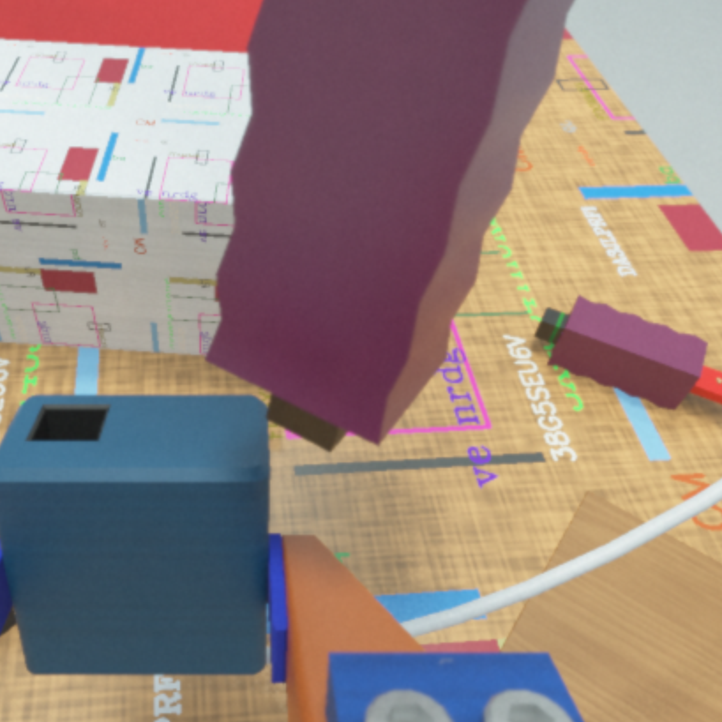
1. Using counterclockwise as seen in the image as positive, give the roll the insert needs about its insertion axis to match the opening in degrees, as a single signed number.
31.5
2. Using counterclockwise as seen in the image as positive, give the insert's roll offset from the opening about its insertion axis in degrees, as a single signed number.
-31.5
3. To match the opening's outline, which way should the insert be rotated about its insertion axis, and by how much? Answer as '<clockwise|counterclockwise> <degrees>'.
counterclockwise 31.5
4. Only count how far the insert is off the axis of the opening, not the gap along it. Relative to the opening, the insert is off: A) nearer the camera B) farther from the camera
A
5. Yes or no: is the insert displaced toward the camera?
Yes
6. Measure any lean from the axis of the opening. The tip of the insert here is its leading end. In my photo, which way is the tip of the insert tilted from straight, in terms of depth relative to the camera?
Away from the camera
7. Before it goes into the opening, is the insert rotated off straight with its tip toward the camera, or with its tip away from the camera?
It's rotated with its tip away from the camera.
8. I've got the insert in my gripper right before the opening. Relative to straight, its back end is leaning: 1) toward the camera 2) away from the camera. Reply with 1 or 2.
1
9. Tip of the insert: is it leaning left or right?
Left.
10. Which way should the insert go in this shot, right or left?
It should go left.
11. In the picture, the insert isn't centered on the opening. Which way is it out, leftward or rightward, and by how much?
Rightward, 26.9 mm
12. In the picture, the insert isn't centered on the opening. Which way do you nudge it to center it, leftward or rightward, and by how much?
Leftward, 26.9 mm
